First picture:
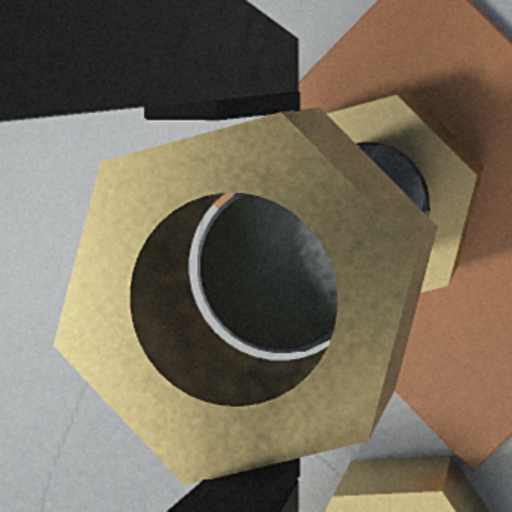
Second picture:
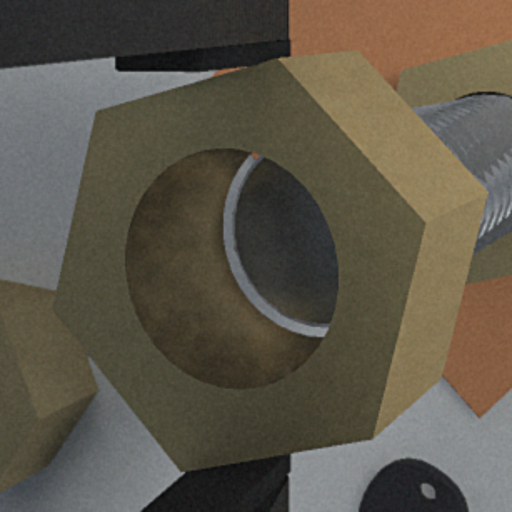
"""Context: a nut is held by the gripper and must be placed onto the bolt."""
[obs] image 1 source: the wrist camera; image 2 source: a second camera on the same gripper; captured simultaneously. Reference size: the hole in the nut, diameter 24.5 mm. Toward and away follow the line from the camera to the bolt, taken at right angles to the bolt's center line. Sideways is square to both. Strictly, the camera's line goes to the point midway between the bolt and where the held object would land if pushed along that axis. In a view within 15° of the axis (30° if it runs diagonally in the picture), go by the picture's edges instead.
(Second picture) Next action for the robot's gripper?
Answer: It's lined up and straight, so push it straight on.
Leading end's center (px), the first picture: (278, 268)
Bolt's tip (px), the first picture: (278, 268)
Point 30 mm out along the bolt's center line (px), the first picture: (206, 320)
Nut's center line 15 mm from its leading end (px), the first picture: (246, 290)
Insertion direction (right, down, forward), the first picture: [0.11, 0.00, 0.99]
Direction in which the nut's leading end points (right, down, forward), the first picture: [0.11, 0.01, 0.99]
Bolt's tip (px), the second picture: (316, 231)
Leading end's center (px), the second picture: (315, 232)
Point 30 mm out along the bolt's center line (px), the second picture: (180, 285)
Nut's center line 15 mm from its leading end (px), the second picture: (253, 258)
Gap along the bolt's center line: 0.3 mm
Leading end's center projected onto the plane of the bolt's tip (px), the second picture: (316, 232)
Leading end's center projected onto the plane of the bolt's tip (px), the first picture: (278, 267)
